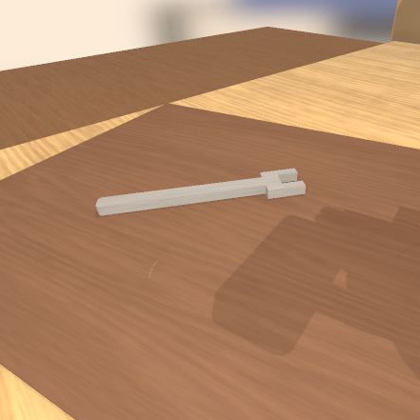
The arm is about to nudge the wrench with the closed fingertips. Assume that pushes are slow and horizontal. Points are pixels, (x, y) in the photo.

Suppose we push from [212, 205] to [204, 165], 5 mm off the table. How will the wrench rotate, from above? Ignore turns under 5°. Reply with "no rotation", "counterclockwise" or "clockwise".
clockwise
